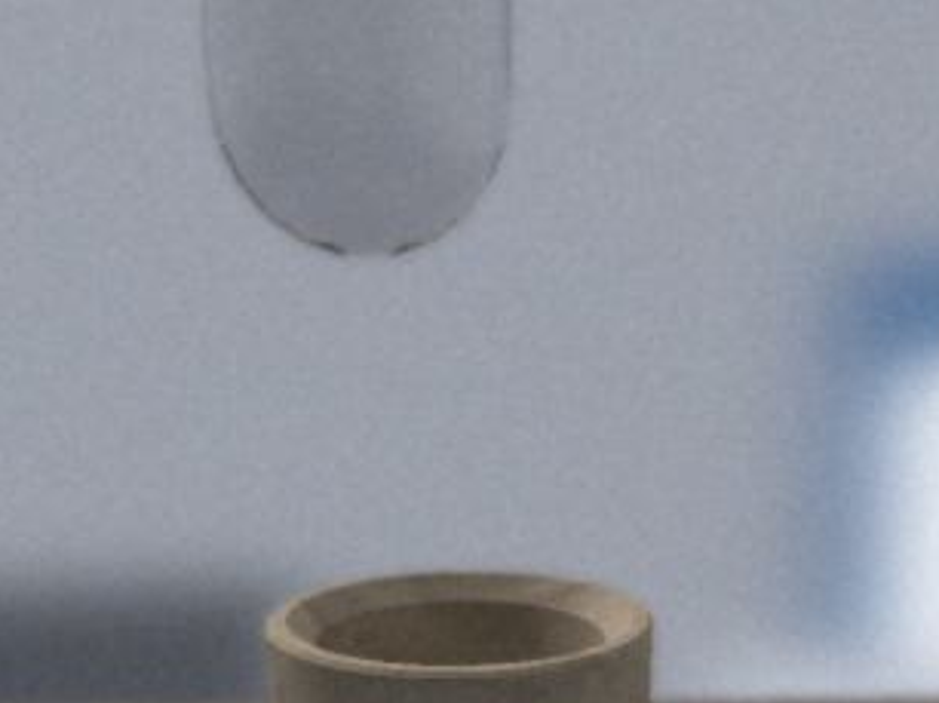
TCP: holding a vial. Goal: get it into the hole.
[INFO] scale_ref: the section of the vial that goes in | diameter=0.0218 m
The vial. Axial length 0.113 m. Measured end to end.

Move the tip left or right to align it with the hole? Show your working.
Tip at (368, 256), hole at (460, 612)
Gap along the axis ≈ 25.5 mm
Pushed straight in, it lands at (382, 590)
Its miss has a component of 78.2 px left
Scale that way ≈ 12.71 px/mm
Offset = 78.2 / 12.71 = 6.2 mm
Answer: Right
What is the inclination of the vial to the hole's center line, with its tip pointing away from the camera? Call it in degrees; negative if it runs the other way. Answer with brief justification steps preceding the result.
Tip at (368, 256)
10 mm back along its center line: (361, 106)
If it were straight, that would be at (361, 106)
The difference has a component of 0.0 px toward the camera
At about 1.9 px/mm, that's 0.0 / 1.9 = 0.0 mm
Its tail end leans asin(0.0 / 10) = 0° that way
Answer: 0
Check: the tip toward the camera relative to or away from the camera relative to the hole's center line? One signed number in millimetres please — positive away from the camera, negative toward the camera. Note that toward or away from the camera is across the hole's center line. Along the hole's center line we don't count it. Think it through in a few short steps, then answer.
Tip at (368, 256), hole at (460, 612)
Gap along the axis ≈ 25.5 mm
Pushed straight in, it lands at (382, 590)
Its miss has a component of 23.6 px away from the camera
Scale that way ≈ 3.26 px/mm
Offset = 23.6 / 3.26 = 7.2 mm
Answer: 7.2
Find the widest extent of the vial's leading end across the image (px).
58 px
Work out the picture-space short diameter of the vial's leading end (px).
1 px
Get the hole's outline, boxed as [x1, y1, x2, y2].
[313, 577, 606, 656]
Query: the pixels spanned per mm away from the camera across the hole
3.5
